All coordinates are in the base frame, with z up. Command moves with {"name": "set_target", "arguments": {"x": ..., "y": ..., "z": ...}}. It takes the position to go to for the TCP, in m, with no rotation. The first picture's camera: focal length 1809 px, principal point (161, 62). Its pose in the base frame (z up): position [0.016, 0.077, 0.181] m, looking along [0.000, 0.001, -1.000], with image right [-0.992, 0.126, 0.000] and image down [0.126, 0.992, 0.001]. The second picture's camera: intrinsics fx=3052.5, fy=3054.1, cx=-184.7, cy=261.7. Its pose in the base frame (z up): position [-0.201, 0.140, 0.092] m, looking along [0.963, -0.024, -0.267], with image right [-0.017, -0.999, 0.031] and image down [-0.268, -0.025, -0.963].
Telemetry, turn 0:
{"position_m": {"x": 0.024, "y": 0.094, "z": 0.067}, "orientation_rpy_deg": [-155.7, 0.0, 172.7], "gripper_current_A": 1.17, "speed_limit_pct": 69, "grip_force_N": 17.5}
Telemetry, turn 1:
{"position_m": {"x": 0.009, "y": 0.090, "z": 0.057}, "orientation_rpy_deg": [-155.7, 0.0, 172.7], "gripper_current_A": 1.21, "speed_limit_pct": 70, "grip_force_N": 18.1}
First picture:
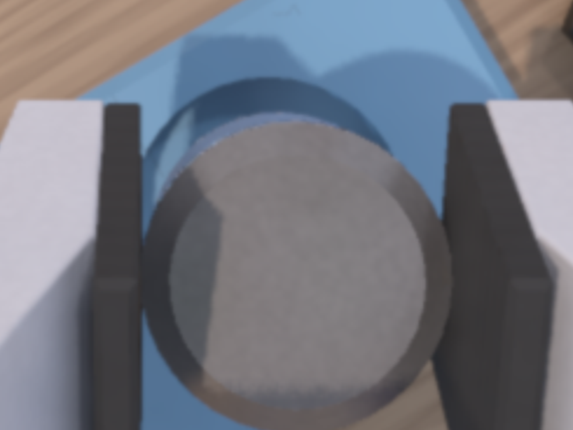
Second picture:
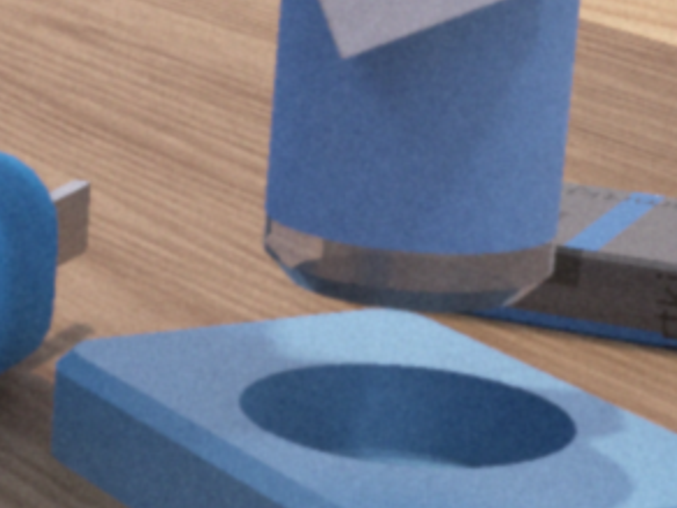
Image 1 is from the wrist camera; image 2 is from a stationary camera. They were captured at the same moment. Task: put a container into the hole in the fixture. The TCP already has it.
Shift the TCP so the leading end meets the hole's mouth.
{"name": "set_target", "arguments": {"x": 0.009, "y": 0.089, "z": 0.047}}
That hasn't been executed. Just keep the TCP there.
{"name": "set_target", "arguments": {"x": 0.009, "y": 0.090, "z": 0.057}}
